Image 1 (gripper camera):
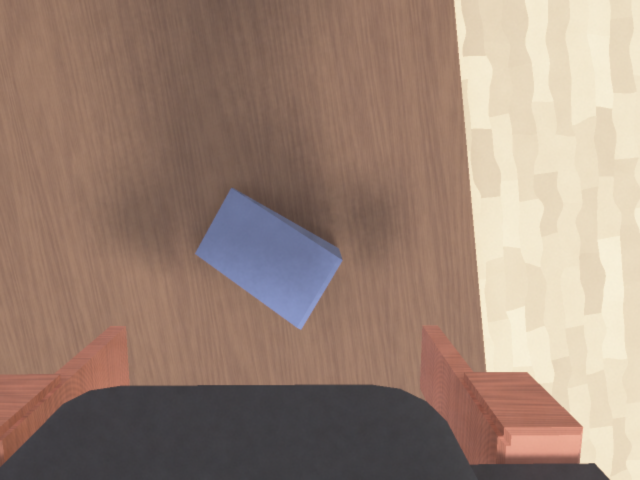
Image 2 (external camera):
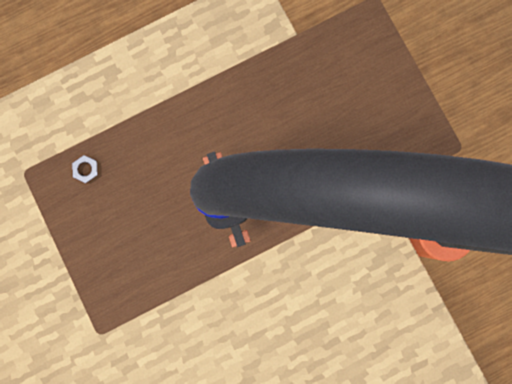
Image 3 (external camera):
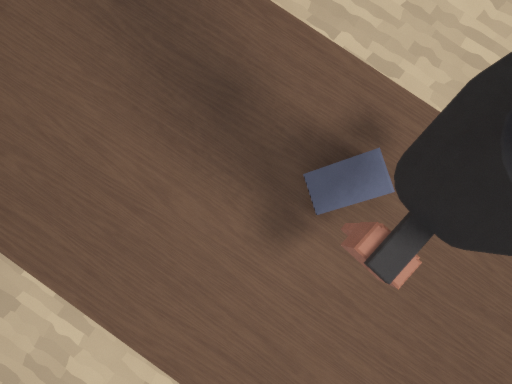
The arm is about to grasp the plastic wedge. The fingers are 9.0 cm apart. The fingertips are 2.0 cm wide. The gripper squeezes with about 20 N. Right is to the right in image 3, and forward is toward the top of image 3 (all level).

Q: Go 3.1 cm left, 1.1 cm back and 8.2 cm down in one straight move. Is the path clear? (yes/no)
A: no
